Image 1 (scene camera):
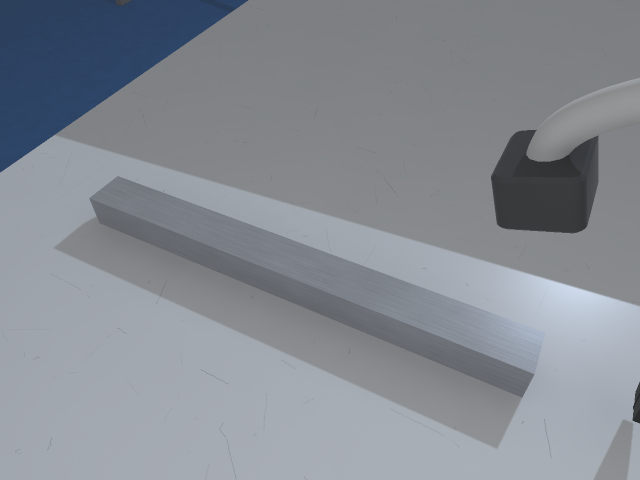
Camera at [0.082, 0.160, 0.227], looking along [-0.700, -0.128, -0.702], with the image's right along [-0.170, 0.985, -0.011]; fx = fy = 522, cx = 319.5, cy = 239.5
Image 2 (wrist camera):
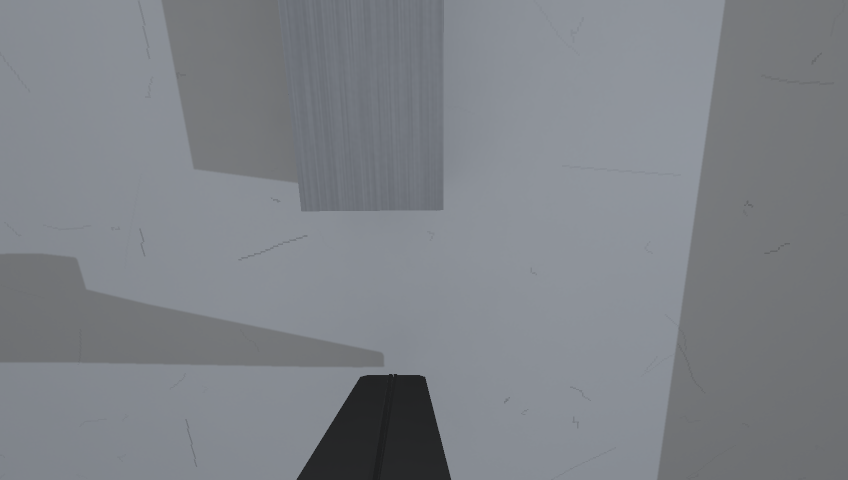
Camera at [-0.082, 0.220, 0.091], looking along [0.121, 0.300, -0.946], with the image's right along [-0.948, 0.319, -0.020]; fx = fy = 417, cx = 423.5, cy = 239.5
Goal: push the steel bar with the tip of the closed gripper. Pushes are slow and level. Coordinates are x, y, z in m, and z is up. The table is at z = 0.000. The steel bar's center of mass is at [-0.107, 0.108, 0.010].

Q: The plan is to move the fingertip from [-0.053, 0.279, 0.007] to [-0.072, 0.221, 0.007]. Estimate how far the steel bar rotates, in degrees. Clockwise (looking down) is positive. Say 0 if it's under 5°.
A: 0
